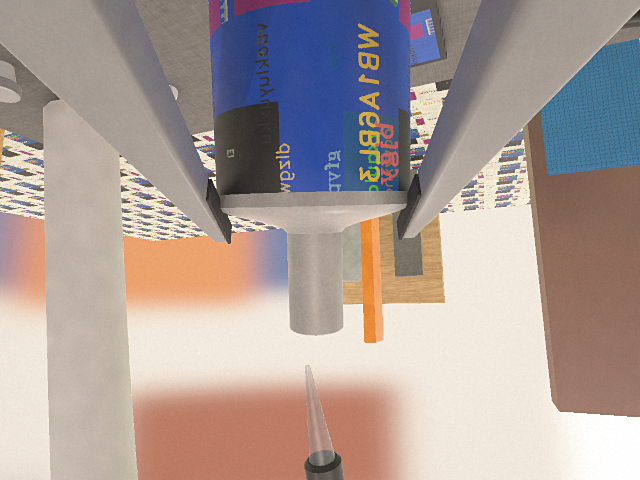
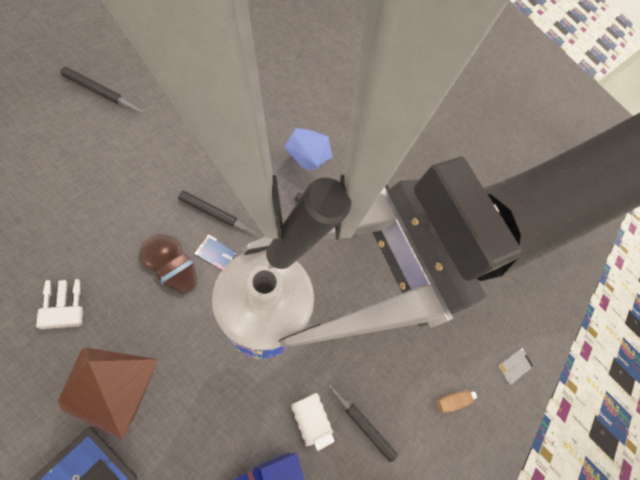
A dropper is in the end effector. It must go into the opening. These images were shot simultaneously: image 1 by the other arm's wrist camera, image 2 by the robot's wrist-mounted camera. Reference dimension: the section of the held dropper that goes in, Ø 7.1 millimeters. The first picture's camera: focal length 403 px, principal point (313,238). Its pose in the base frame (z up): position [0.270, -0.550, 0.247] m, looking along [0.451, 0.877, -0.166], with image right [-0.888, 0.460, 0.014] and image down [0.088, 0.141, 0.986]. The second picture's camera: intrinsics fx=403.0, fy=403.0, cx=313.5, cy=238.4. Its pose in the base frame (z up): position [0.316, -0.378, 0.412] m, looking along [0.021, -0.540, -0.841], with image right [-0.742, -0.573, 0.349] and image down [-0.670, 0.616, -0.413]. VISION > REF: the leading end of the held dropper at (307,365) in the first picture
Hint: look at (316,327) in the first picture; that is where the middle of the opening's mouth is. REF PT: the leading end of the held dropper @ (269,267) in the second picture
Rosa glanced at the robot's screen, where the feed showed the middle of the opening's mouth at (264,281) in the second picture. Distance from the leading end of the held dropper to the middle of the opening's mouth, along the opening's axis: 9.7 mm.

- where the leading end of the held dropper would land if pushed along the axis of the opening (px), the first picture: (306,331)
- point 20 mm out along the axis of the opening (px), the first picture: (318,396)
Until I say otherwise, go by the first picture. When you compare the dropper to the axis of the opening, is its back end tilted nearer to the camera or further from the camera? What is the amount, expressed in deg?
nearer, 5°
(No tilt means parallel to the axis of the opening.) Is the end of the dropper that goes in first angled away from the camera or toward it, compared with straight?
away
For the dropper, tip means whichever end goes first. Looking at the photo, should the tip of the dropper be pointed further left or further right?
It should be pointed further right.
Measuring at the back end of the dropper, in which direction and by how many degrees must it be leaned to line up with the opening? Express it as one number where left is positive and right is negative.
+8°
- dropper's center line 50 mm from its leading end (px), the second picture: (294,238)
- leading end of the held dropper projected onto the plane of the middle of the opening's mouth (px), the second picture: (269,273)
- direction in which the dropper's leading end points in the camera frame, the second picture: [-0.25, 0.23, 0.94]
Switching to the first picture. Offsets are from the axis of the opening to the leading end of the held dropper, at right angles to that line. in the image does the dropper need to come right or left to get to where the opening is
right
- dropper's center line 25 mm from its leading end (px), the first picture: (321,455)
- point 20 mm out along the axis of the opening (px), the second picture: (265,269)
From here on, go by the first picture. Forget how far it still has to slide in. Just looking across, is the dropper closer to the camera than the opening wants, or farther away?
closer
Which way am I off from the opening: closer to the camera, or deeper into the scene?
Closer to the camera.
